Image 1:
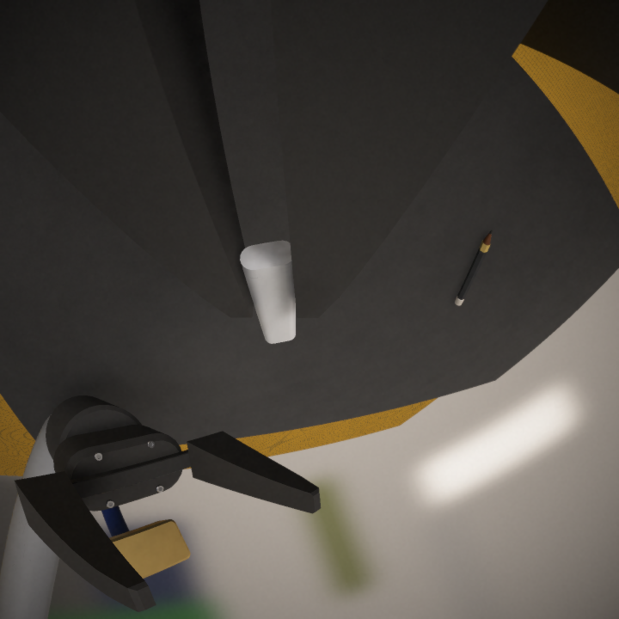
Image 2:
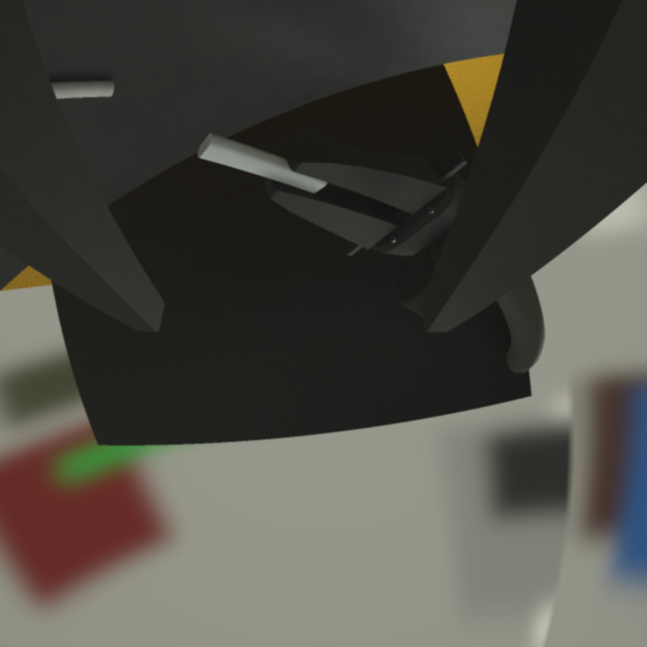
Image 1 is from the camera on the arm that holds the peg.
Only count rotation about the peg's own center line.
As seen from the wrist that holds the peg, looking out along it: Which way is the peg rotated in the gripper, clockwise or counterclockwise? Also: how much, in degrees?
12° counterclockwise

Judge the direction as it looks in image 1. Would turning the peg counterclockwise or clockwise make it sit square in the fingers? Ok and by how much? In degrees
12° clockwise

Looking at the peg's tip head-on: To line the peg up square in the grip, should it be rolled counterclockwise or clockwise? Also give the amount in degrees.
12° counterclockwise
